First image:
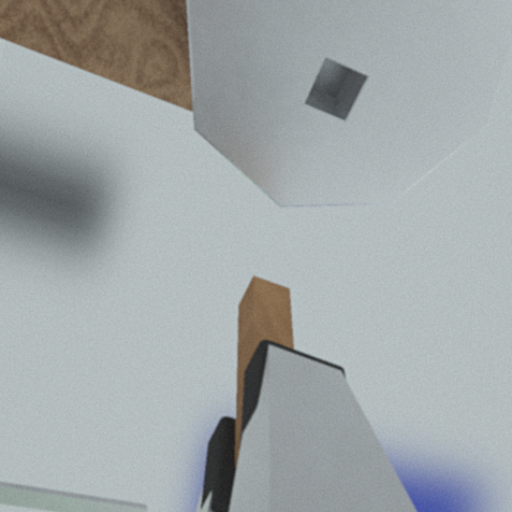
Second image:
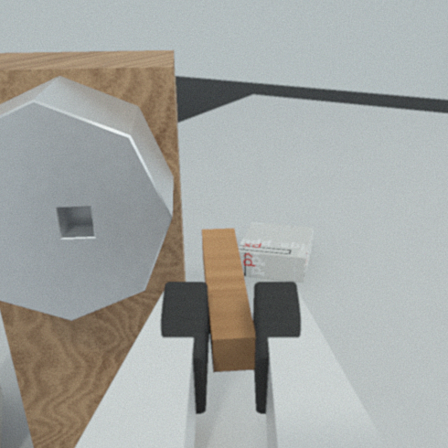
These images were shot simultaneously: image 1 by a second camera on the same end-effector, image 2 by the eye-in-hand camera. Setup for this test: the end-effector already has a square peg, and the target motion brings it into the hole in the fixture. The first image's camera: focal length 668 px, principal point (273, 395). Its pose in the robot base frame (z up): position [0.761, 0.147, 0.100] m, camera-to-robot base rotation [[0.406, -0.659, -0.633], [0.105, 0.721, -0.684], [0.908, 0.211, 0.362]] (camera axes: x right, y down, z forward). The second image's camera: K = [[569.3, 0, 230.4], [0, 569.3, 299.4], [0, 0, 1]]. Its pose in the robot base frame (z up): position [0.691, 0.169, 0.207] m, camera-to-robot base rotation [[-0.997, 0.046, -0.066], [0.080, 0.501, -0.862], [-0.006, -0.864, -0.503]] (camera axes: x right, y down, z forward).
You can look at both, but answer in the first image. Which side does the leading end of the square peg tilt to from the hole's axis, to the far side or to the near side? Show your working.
Leading end at (263, 296)
10 mm back along its center line: (264, 326)
If it were straight, that would be at (268, 327)
The difference has a component of 1.8 px to the near side
At about 3.8 px/mm, that's 1.8 / 3.8 = 0.5 mm
Its back end leans asin(0.5 / 10) = 3° that way, so its leading end points to the far side
Answer: far side

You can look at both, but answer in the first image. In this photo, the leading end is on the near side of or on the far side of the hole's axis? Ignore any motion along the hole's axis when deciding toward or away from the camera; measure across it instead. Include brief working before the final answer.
The first image: leading end at (263, 296), hole at (335, 90)
The second image: leading end at (218, 243), hole at (75, 222)
Let g be the gap along the axis, d the offset away from the first image's camera, and s the offset to the right in the first image
s ≈ -24.1 mm
In the first image it looks 29.6 mm out along the axis: 0.42 g + 0.89 d + 0.19 s = 29.6
In the second image it looks -9.1 mm out along the axis: 0.41 g - 0.83 d - 0.38 s = -9.1
Solving: g = 17.0 mm, d = 30.4 mm
Answer: far side

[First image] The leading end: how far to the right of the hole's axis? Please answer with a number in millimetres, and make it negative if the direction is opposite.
-24.1

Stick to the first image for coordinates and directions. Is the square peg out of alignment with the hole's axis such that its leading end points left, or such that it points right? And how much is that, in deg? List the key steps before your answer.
Leading end at (263, 296)
10 mm back along its center line: (264, 326)
If it were straight, that would be at (268, 327)
The difference has a component of 3.5 px left
At about 4.94 px/mm, that's 3.5 / 4.94 = 0.7 mm
Its back end leans asin(0.7 / 10) = 4° that way, so its leading end points right
Answer: right, 4°
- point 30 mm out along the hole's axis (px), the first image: (367, 166)
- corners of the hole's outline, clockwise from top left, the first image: (325, 58), (368, 77), (345, 121), (304, 104)
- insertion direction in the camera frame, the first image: [-0.10, -0.72, 0.68]
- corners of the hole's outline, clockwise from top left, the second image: (56, 207), (90, 206), (94, 237), (61, 238)
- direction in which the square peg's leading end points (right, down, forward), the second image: [-0.09, -0.57, 0.82]
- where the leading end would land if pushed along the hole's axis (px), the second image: (214, 218)
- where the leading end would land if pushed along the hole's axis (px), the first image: (256, 251)

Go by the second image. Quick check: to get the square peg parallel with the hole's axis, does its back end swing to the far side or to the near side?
near side
